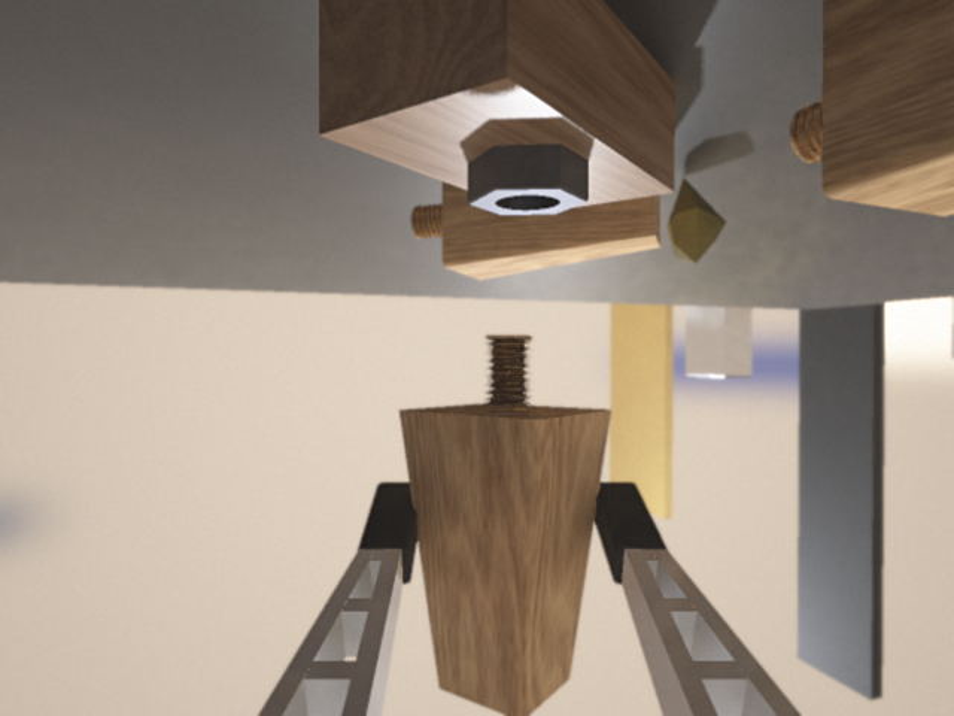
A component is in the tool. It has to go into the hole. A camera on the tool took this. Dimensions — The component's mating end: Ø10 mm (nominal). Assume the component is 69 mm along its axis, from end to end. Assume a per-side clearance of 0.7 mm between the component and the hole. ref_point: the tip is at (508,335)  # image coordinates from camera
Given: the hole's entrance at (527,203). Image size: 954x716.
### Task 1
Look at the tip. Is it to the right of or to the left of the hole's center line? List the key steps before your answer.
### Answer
Tip at (508,335), hole at (527,203)
Gap along the axis ≈ 22.4 mm
Pushed straight in, it lands at (509,223)
Its miss has a component of 18.4 px to the left
Scale that way ≈ 5.35 px/mm
Offset = 18.4 / 5.35 = 3.4 mm
=> Left
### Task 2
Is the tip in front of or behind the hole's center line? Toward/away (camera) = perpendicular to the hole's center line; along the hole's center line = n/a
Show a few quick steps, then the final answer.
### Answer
Tip at (508,335), hole at (527,203)
Gap along the axis ≈ 22.4 mm
Pushed straight in, it lands at (509,223)
Its miss has a component of 20.4 px away from the viewer
Scale that way ≈ 1.21 px/mm
Offset = 20.4 / 1.21 = 16.9 mm
=> Behind
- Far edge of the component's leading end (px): (508,336)
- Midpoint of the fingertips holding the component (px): (506,497)
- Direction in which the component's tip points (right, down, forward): [0.01, -1.00, 0.01]
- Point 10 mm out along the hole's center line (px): (527,260)
